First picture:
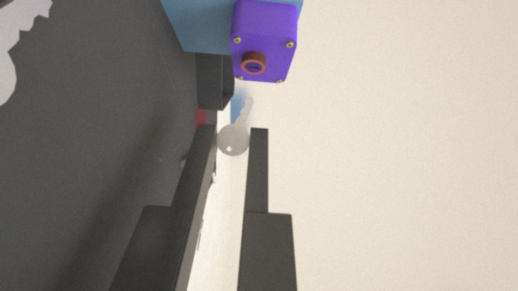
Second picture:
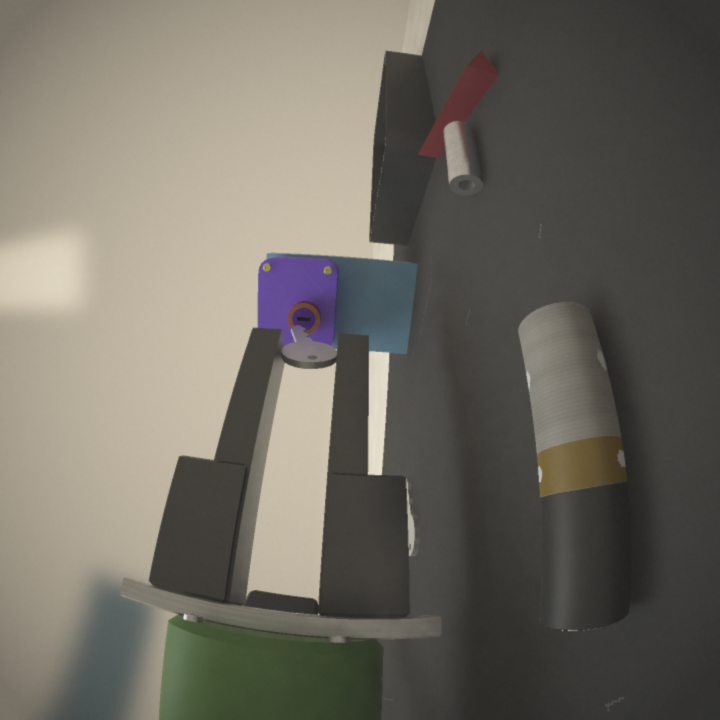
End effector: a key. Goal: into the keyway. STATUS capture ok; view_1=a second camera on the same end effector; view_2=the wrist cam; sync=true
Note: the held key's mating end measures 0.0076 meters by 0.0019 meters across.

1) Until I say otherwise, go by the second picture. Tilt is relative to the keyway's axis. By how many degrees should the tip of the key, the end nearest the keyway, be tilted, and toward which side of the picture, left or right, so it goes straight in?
16° to the right

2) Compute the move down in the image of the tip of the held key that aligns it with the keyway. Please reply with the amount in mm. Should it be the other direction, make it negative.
1.1

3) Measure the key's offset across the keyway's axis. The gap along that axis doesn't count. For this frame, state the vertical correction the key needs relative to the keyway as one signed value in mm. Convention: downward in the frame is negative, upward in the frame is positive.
-1.1 mm

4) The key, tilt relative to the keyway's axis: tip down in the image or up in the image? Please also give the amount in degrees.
5° up
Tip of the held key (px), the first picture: (250, 97)
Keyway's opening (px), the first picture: (253, 67)
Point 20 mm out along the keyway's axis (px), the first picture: (251, 91)
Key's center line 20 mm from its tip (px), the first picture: (241, 120)
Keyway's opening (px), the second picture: (303, 319)
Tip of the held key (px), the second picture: (298, 327)
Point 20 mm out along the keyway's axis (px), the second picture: (298, 327)
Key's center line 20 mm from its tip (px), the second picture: (303, 341)
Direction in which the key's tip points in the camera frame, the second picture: [-0.27, -0.41, 0.87]
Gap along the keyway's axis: 24.3 mm
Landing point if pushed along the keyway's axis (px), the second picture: (304, 317)
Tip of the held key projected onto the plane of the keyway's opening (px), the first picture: (252, 68)
